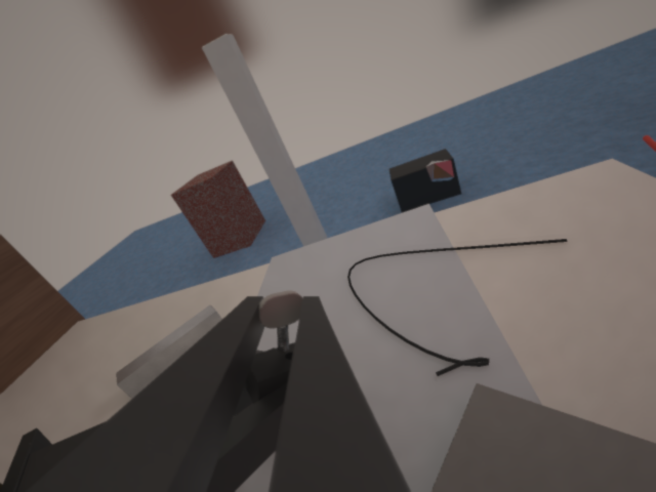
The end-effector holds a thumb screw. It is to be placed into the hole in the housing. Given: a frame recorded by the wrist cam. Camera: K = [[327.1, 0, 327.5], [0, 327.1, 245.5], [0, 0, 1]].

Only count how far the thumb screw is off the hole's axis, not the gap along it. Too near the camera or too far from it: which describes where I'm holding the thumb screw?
Too far from it.

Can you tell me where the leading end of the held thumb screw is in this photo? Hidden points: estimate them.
(283, 349)

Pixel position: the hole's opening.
(291, 355)

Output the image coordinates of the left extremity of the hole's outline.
(284, 356)

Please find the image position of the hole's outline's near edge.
(291, 359)

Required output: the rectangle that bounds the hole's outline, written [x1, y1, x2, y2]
[284, 351, 298, 359]

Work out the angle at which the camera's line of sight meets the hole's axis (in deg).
57°

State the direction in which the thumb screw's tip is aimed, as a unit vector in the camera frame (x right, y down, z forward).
[0.00, 0.97, 0.26]

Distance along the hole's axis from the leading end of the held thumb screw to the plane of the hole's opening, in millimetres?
2.1 mm

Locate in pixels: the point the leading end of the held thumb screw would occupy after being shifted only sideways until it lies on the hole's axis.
(291, 351)

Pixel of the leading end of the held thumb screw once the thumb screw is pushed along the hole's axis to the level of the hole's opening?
(283, 353)

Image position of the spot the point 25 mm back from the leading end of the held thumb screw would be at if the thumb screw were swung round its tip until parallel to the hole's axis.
(281, 293)

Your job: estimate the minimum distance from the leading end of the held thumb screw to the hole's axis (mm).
3.9 mm
